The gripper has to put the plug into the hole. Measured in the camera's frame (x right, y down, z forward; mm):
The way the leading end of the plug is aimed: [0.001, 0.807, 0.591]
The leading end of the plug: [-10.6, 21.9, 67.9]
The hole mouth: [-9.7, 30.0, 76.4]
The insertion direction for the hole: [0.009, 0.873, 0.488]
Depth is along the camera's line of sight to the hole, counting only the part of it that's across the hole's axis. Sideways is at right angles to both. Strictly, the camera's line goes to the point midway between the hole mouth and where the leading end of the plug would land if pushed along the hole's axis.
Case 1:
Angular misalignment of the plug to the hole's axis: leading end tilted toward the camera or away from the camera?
away

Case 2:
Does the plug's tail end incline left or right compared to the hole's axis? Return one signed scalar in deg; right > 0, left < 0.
-1.0

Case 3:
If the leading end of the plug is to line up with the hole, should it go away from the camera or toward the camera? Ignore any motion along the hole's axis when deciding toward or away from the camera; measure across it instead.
away

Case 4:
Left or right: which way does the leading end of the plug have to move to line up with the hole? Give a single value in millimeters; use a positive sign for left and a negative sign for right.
-1.5
